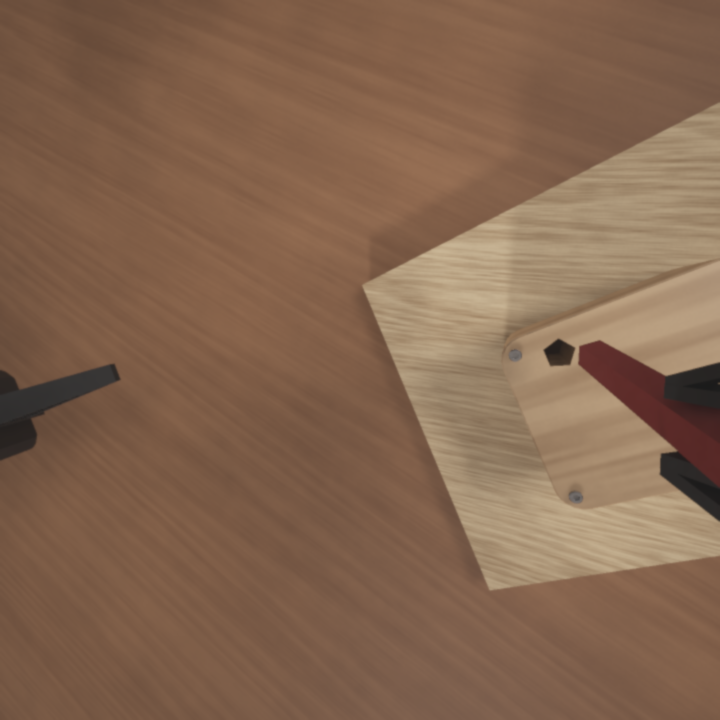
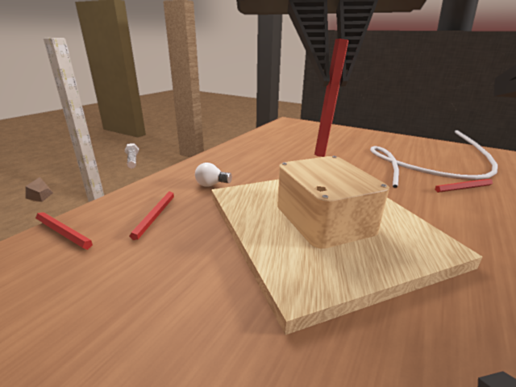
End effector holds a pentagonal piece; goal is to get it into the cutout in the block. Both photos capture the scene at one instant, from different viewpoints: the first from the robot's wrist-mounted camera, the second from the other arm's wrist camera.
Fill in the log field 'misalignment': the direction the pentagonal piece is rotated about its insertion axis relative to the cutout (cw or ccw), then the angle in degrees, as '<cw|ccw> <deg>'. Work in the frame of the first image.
cw 23
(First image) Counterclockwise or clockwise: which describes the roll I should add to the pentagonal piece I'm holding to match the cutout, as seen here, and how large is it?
Counterclockwise, 23°.
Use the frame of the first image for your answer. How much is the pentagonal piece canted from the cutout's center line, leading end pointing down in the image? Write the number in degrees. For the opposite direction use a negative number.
-5
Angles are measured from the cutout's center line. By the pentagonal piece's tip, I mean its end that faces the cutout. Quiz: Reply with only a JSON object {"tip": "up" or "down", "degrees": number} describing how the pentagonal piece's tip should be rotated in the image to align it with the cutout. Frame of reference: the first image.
{"tip": "down", "degrees": 5}
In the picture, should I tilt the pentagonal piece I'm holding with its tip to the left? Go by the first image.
No
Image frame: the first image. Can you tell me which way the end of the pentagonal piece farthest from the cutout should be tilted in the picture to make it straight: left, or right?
Left
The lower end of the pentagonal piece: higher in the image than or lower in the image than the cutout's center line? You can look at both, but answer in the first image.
Higher
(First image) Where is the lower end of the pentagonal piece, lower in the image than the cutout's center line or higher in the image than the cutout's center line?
Higher
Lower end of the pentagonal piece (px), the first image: [593, 355]
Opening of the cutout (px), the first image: [559, 353]
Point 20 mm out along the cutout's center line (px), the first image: [566, 361]
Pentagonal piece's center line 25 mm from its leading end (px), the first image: [629, 380]
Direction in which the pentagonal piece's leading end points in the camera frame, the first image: [0.25, -0.22, 0.94]
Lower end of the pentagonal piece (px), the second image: [320, 155]
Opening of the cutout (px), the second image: [320, 188]
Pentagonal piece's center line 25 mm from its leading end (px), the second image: [326, 119]
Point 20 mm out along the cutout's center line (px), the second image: [324, 163]
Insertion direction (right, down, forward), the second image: [-0.02, 0.89, 0.46]
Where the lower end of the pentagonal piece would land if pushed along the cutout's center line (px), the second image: [316, 185]
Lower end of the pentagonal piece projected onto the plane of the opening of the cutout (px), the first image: [579, 346]
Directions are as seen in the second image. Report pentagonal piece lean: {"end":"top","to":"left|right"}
{"end":"top","to":"right"}
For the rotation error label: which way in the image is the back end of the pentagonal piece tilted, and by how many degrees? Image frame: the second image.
Right, 4°
